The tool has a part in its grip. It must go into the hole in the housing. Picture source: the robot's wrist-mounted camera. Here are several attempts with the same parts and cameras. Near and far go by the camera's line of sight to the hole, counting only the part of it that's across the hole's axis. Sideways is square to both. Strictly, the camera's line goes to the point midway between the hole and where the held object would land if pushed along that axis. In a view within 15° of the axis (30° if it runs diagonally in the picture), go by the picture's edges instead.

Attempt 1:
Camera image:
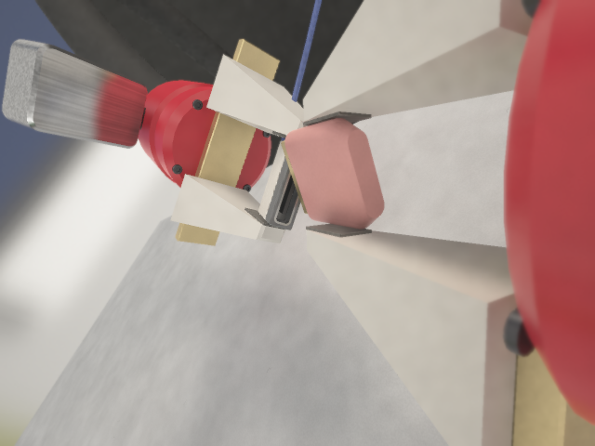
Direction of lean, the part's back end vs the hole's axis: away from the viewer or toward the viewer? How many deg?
11° away
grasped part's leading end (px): (297, 177)

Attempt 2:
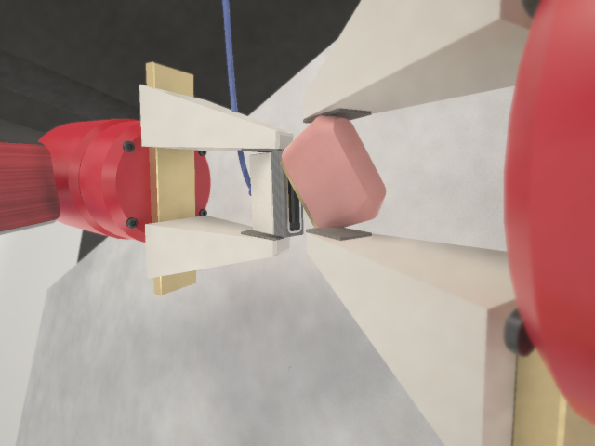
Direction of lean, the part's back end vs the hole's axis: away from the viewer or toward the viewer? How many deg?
14° toward
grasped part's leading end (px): (301, 193)

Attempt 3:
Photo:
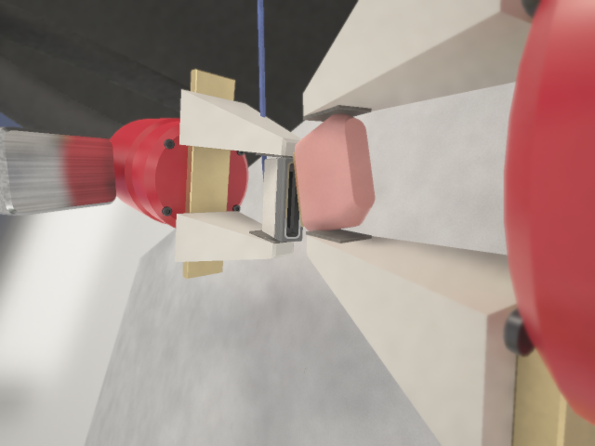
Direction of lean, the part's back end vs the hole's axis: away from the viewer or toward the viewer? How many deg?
3° toward
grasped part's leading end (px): (302, 189)

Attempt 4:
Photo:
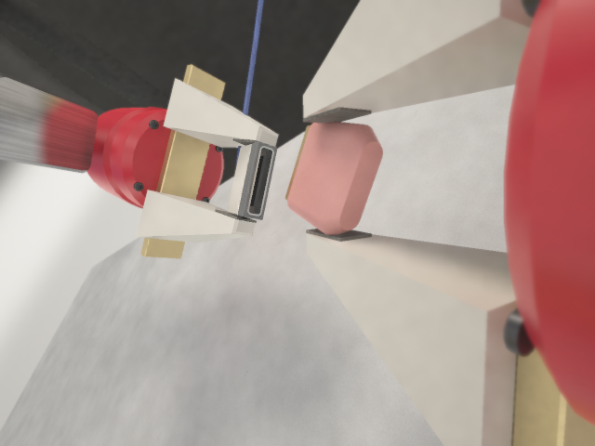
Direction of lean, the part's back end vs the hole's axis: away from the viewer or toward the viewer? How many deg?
3° toward
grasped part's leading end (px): (300, 164)

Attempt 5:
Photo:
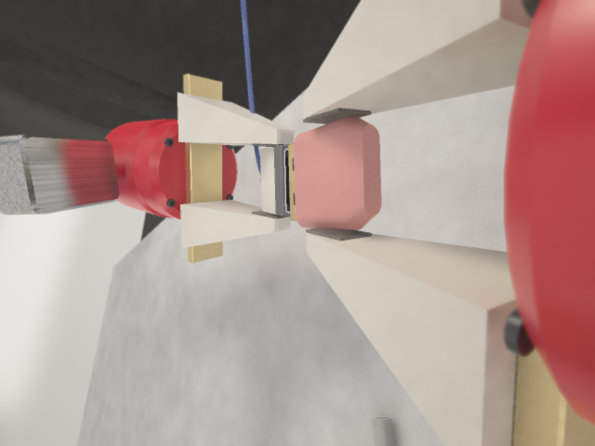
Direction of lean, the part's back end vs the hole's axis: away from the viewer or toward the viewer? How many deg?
5° away
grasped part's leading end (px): (294, 182)

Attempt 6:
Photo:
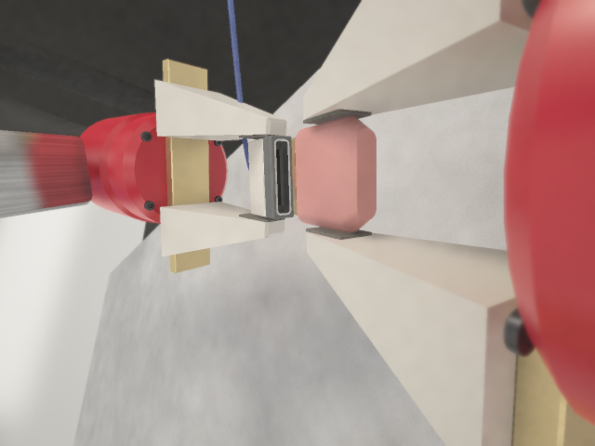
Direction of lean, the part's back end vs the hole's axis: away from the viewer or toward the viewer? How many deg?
0°
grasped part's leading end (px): (297, 177)

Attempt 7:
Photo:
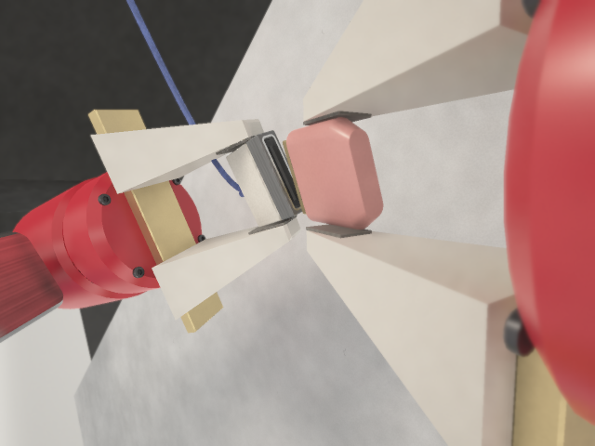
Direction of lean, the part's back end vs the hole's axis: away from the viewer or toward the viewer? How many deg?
17° toward
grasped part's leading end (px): (297, 177)

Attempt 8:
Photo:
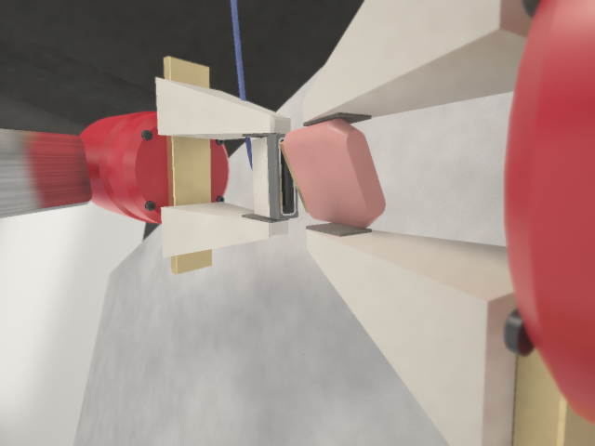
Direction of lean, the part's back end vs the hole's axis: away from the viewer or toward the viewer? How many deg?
0°
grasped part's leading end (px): (297, 177)
